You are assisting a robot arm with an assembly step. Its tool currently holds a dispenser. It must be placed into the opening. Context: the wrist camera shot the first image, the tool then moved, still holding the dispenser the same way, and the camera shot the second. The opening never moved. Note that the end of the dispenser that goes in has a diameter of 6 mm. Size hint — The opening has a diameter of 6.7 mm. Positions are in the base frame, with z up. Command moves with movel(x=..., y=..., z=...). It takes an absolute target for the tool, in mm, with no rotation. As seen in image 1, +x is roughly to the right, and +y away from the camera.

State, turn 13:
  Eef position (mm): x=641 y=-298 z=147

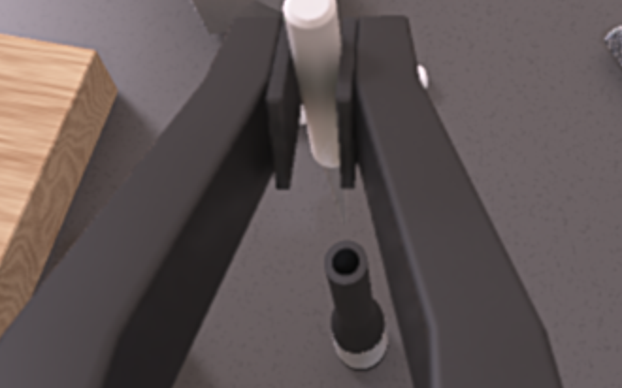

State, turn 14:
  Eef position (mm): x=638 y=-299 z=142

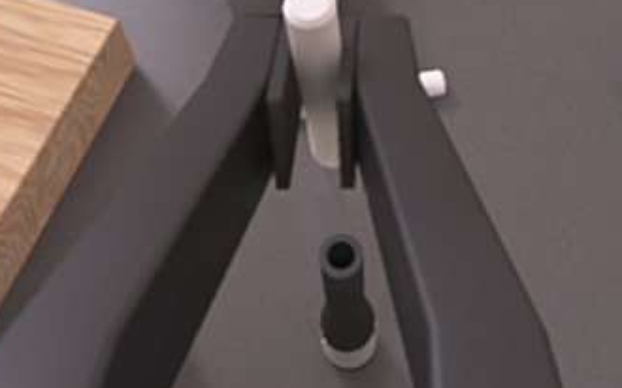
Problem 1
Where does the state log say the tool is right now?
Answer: x=638 y=-299 z=142
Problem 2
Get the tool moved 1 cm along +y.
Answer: movel(x=638, y=-289, z=142)
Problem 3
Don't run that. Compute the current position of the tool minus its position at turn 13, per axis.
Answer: x=-3 y=-1 z=-5
